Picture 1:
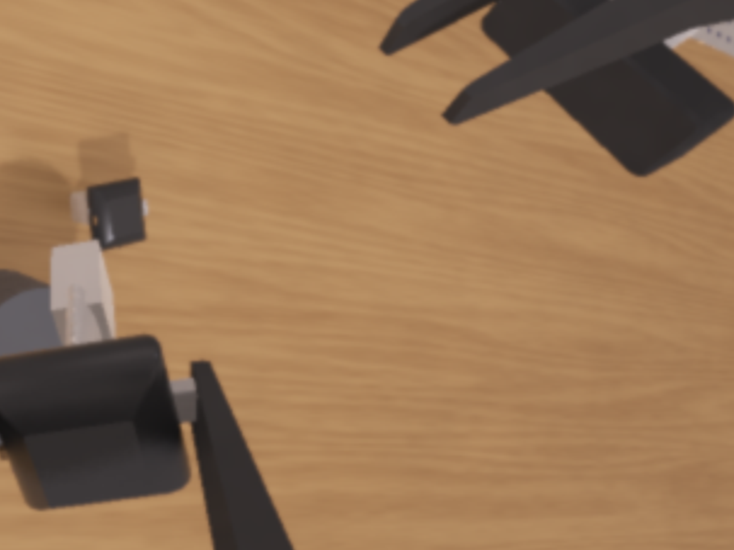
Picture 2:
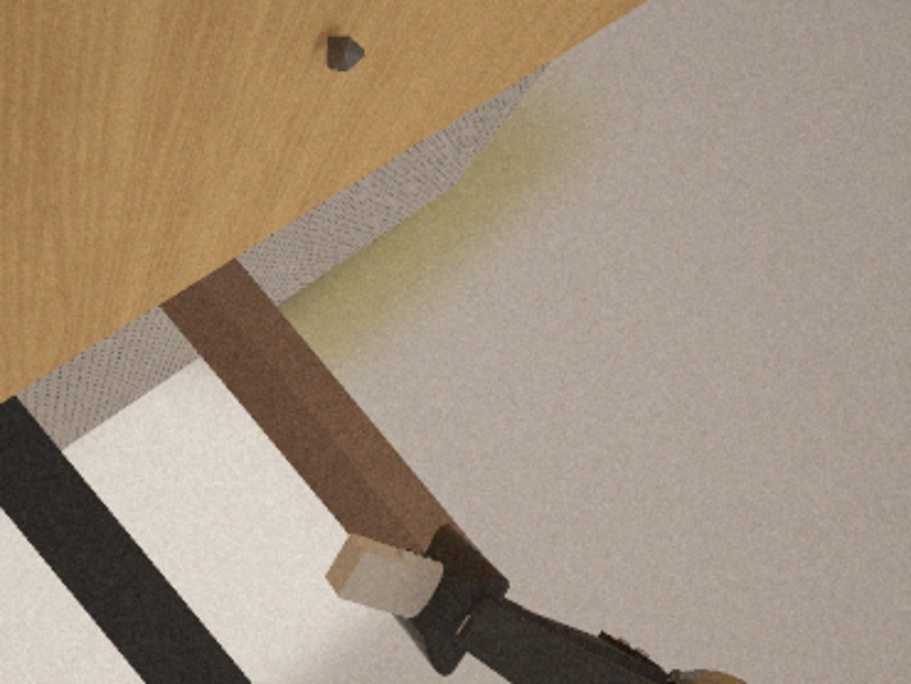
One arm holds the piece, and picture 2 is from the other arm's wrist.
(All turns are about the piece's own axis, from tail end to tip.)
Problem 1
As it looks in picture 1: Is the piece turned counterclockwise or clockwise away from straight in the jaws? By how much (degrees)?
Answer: counterclockwise, 11°
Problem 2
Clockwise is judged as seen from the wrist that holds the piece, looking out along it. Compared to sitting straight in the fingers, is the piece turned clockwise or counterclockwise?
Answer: counterclockwise
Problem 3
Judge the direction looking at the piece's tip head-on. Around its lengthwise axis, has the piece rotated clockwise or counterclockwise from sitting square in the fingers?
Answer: clockwise
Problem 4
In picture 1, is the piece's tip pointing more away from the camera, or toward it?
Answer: away
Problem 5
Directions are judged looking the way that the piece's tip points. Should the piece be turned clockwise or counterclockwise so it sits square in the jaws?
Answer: clockwise
